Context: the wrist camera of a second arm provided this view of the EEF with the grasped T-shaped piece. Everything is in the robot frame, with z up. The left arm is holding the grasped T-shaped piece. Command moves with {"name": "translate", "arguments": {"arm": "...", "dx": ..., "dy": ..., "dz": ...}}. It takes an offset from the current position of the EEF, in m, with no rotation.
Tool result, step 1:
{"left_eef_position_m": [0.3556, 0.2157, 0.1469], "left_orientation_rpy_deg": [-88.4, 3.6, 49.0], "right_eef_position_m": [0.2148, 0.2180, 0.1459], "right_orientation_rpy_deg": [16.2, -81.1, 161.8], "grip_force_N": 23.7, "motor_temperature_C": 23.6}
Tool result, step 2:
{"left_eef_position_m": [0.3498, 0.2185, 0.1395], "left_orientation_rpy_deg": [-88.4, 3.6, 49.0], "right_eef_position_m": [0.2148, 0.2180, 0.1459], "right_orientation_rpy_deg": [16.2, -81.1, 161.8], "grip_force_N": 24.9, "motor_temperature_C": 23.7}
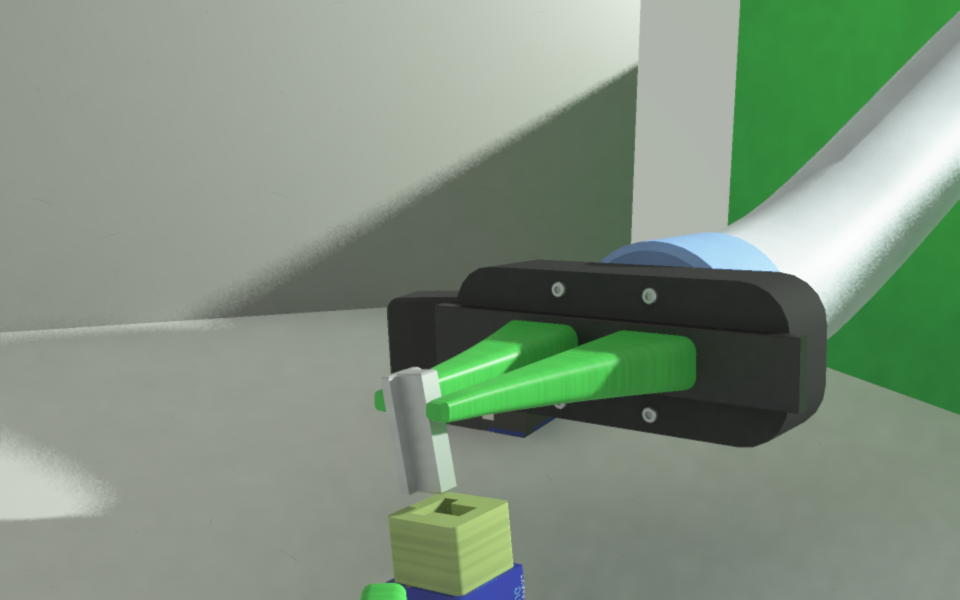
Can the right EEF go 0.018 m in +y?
{"name": "translate", "arguments": {"arm": "right", "dx": 0.0000, "dy": 0.0180, "dz": 0.0000}}

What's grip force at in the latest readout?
24.9 N
